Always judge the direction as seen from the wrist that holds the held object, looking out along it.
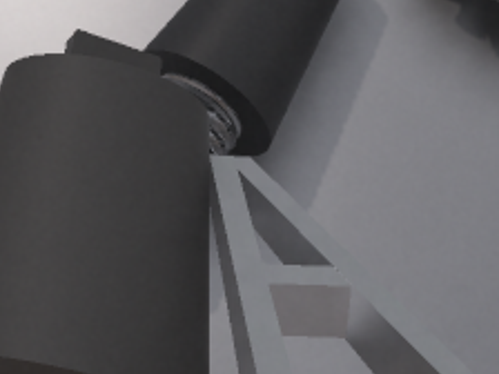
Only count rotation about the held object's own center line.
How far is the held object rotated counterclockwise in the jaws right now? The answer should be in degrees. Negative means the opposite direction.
-22
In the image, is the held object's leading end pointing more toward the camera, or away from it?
Away
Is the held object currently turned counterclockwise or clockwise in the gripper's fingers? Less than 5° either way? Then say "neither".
Clockwise
